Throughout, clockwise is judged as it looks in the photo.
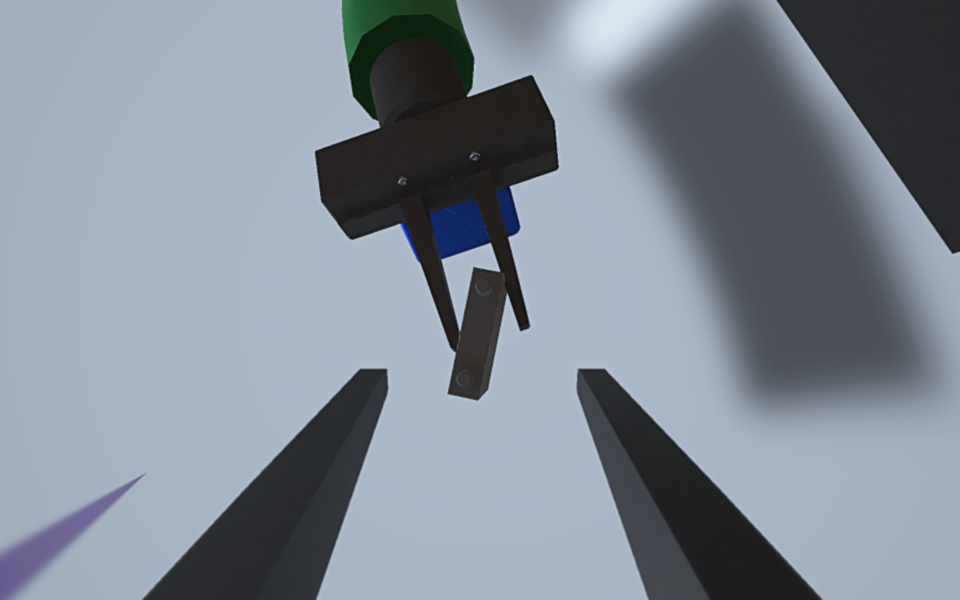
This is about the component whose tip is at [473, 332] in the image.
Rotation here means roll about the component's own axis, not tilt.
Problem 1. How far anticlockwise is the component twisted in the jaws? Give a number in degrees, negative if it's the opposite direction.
-29
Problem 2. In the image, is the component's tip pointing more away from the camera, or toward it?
Toward
